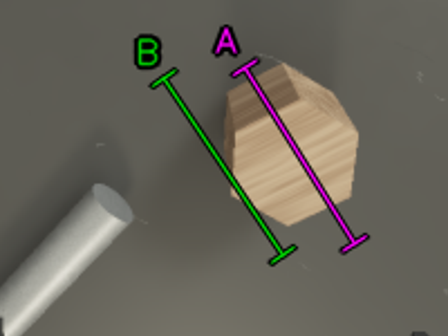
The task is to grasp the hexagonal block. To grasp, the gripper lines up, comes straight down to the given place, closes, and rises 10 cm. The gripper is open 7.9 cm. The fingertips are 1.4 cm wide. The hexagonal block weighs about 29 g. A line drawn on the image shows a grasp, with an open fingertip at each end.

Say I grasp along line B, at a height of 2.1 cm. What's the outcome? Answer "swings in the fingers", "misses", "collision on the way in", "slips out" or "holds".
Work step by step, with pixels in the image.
Open fingertips: [163, 78] and [282, 255]
Way in: clear.
The fingers overlap it by 1.8 cm from their tips.
They meet a corner or a slope.
That's too steep for friction to hold.
Answer: slips out
